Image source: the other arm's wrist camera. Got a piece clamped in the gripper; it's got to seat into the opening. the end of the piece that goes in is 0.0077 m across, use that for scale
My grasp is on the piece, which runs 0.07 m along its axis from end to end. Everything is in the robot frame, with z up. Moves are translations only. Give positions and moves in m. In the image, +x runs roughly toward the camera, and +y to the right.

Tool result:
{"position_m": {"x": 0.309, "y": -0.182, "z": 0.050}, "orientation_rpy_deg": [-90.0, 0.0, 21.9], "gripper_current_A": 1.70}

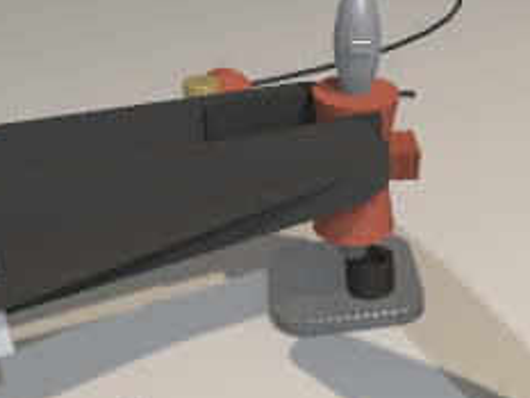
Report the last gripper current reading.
1.70 A
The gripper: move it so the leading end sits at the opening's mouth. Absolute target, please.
{"x": 0.307, "y": -0.178, "z": 0.047}
